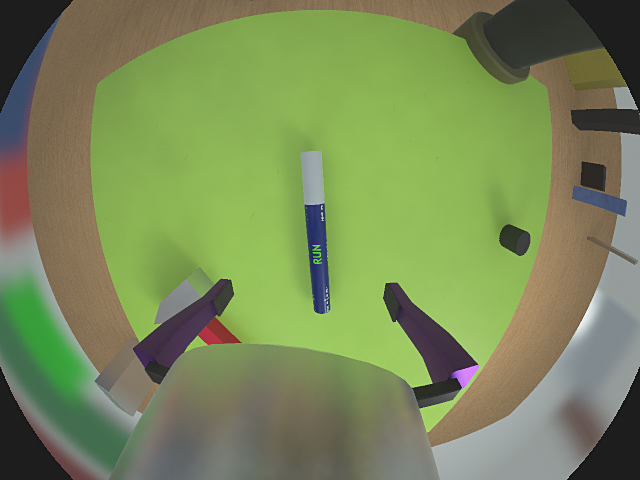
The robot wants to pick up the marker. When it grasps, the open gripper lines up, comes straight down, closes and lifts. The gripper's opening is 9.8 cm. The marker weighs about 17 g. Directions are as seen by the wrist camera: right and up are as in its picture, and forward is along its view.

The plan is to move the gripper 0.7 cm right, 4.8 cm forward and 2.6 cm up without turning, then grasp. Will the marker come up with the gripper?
Yes.
